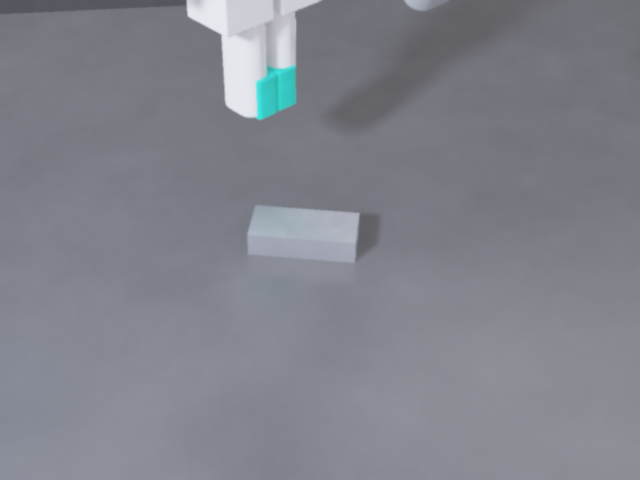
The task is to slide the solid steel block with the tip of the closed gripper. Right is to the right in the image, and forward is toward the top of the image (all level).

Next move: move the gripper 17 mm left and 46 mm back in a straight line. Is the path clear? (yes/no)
yes
